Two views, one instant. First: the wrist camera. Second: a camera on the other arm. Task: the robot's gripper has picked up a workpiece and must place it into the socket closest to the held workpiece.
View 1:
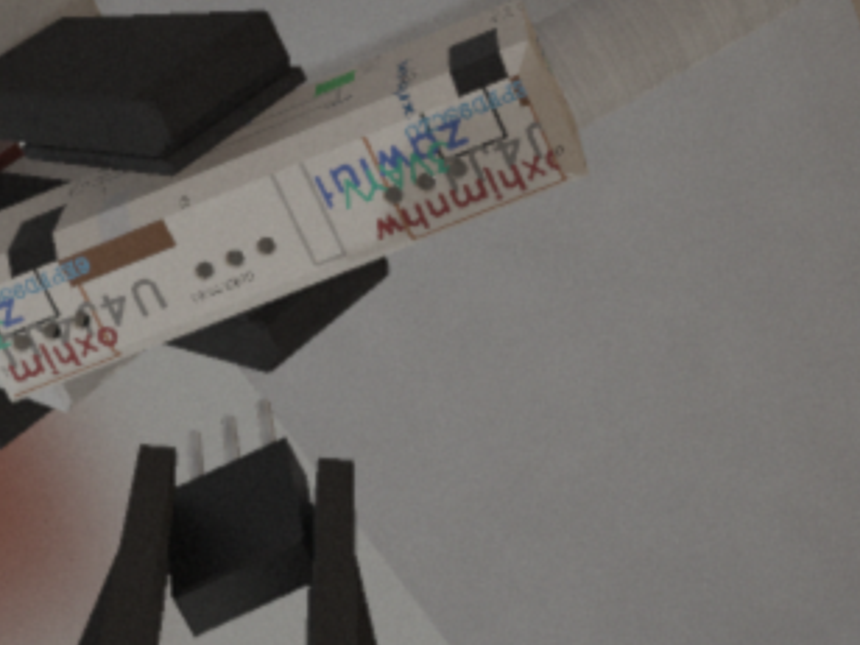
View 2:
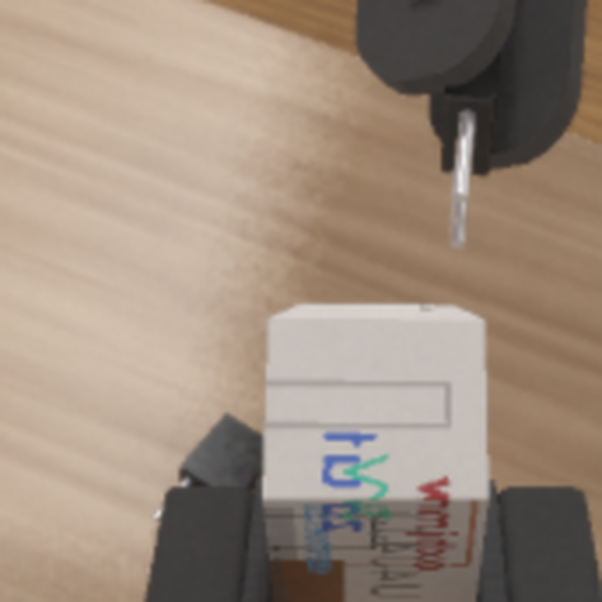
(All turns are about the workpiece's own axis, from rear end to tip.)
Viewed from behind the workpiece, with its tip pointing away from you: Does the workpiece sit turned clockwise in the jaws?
No
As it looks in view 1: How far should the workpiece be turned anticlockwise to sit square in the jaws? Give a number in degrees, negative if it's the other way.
-28
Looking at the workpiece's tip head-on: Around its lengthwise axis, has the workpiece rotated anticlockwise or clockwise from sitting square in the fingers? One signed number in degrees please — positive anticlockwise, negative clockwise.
-28
